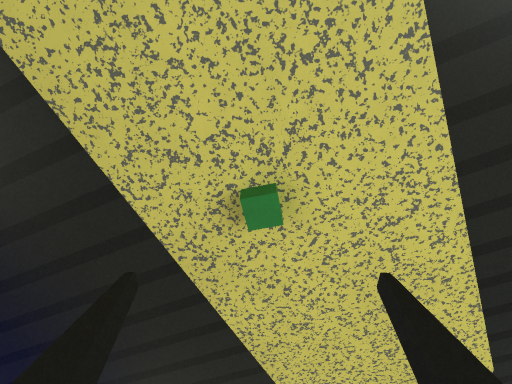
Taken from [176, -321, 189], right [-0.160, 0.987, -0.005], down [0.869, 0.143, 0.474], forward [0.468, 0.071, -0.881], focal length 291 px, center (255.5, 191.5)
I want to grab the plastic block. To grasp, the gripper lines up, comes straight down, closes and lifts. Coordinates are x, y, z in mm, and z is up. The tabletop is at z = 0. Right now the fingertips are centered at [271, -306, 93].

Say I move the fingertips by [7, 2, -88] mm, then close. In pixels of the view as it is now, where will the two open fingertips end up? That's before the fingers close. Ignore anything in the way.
[184, 197] and [333, 197]

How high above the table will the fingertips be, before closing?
6 mm

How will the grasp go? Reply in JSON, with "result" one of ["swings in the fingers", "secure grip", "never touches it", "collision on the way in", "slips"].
{"result": "secure grip"}

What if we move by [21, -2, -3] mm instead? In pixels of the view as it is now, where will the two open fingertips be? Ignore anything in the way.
[136, 306] and [357, 307]

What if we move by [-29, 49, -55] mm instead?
[256, 183] and [443, 183]

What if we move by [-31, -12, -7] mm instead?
[110, 209] and [371, 209]

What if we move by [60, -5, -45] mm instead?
[155, 293] and [315, 294]

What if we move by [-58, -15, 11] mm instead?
[69, 163] and [411, 164]

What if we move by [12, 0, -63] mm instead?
[172, 221] and [337, 221]

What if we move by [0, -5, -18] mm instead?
[140, 251] and [356, 251]

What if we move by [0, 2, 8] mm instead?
[135, 294] and [391, 295]
